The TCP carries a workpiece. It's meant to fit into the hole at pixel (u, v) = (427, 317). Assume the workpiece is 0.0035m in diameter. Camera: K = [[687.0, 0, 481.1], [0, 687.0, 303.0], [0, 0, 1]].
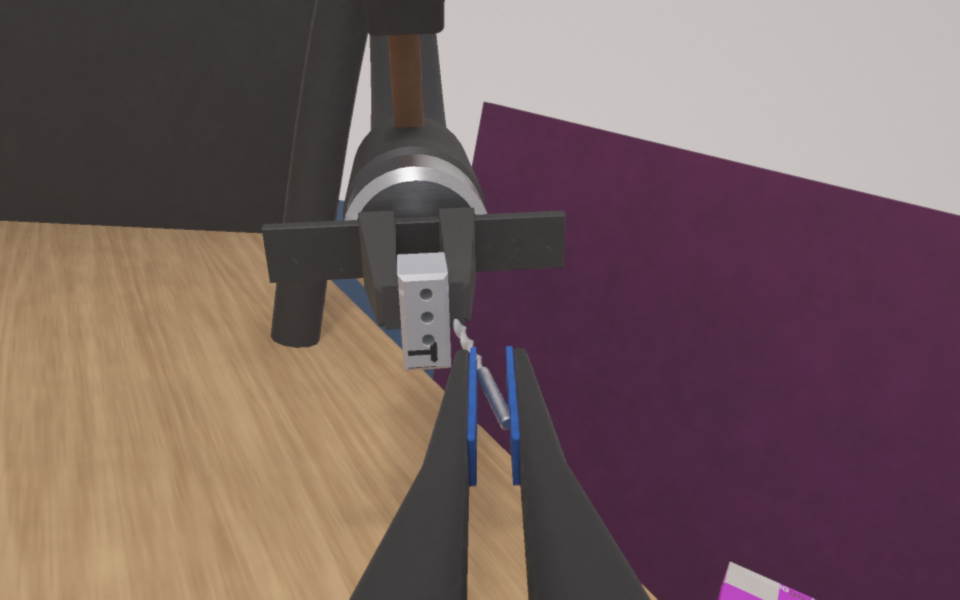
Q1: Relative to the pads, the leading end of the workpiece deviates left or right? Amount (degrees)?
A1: 15° left
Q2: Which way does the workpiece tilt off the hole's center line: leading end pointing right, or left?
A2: left
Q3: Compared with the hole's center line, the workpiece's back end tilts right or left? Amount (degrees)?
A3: 8° right
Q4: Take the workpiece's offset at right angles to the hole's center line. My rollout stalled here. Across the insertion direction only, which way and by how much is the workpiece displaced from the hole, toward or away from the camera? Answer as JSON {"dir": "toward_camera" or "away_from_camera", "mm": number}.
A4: {"dir": "away_from_camera", "mm": 1.9}
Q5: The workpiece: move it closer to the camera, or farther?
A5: Closer
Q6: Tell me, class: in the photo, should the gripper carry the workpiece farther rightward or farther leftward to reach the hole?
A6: It should carry it farther leftward.
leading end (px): [457, 323]
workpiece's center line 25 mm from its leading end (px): [478, 365]
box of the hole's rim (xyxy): [420, 312, 433, 323]
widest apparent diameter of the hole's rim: 13 px
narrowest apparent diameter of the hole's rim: 11 px
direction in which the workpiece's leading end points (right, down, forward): [-0.25, -0.41, 0.88]
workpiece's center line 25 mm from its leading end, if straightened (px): [465, 366]
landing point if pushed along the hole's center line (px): [456, 319]
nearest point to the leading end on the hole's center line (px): [427, 321]
